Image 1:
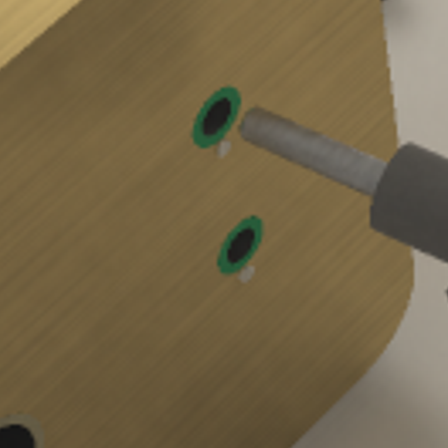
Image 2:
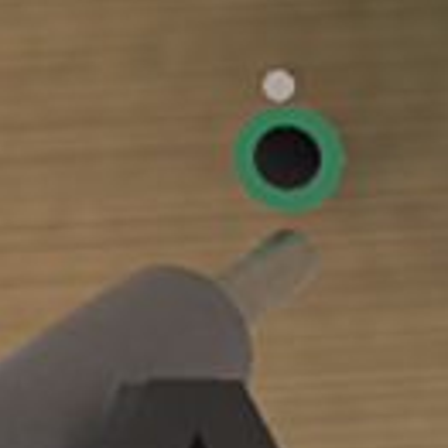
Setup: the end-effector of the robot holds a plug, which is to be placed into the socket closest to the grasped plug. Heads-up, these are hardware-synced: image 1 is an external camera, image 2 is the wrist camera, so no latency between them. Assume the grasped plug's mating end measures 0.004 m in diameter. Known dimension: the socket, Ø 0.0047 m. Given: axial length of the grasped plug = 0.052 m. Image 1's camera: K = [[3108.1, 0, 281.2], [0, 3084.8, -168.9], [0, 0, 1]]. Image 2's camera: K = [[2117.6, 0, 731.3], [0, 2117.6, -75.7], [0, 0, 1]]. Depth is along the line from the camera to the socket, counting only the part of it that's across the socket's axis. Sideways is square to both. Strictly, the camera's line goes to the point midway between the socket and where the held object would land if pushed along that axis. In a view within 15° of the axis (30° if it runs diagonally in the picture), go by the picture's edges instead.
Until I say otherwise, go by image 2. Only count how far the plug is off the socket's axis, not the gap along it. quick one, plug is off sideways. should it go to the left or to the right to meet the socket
to the left
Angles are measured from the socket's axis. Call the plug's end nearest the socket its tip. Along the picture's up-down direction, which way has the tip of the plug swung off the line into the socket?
Downward
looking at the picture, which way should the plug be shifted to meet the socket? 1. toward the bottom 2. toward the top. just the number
2
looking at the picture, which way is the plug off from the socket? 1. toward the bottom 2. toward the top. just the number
1
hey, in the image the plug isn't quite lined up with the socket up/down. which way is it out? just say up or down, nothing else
down
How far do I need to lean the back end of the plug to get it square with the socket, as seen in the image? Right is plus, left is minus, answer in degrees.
10.7°
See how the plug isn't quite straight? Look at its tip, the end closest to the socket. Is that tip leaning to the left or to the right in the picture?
Right
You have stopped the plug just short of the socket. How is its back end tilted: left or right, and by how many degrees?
Left, 10.7°
